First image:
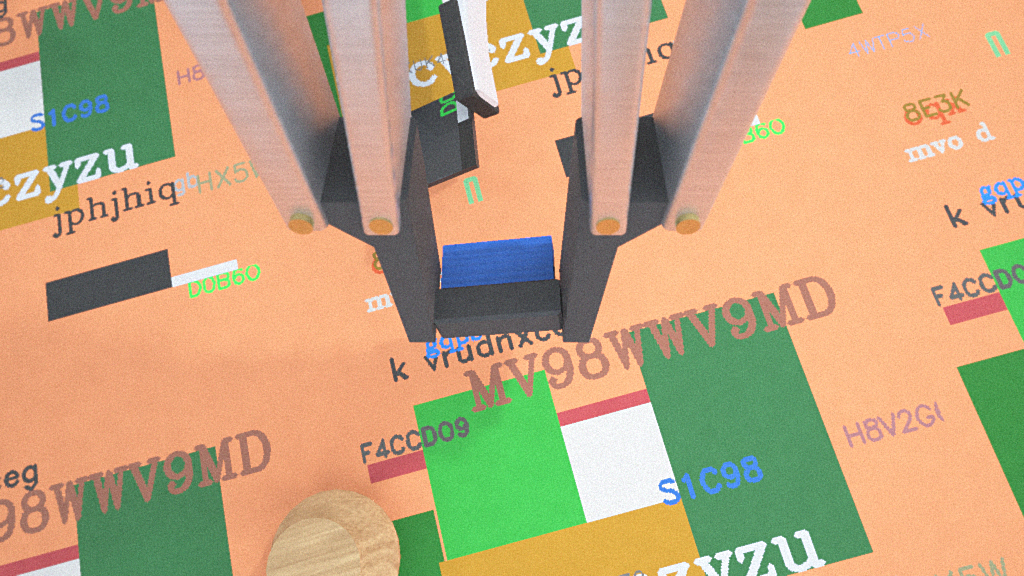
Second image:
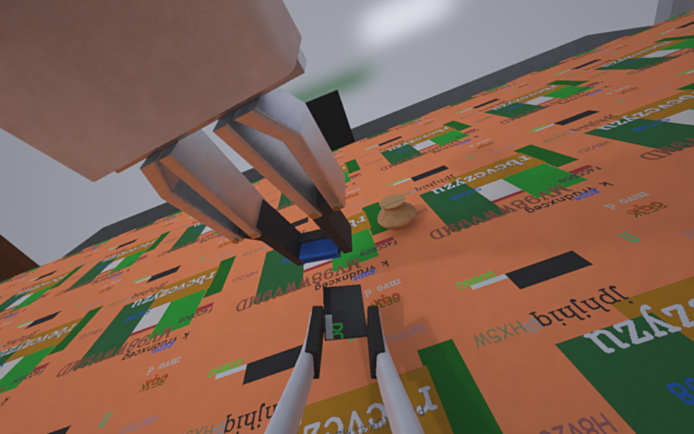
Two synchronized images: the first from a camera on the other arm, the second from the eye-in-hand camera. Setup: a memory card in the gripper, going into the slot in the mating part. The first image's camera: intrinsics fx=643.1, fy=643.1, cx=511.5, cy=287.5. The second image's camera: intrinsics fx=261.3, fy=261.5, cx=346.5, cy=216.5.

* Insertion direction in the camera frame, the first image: [0.01, 0.87, -0.49]
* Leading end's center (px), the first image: (441, 180)
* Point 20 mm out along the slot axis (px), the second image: (317, 283)
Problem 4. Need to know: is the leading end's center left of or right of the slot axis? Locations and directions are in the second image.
Right
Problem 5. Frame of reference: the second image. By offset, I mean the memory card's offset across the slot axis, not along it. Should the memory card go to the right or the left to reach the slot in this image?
The left
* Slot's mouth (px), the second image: (319, 258)
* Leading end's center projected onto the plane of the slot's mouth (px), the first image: (437, 252)
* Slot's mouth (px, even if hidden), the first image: (498, 246)
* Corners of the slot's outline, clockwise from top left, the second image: (302, 260), (335, 254), (337, 256), (304, 262)
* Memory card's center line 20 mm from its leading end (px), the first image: (438, 130)
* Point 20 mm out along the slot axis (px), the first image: (498, 187)
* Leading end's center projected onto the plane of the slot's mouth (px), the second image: (342, 254)
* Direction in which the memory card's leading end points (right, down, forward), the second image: [-0.09, -0.71, 0.70]
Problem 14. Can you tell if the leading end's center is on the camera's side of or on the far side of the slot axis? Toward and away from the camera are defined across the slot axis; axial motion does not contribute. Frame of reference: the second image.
Camera's side
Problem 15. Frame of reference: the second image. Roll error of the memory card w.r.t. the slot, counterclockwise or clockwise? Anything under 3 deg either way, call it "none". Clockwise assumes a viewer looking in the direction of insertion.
Clockwise
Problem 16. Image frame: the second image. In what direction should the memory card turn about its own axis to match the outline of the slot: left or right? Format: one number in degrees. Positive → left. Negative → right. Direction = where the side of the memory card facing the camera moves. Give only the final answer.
17
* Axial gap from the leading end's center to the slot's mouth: 24.6 mm
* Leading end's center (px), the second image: (341, 286)
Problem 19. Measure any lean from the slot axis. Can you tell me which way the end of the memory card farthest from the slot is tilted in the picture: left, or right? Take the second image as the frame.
Right
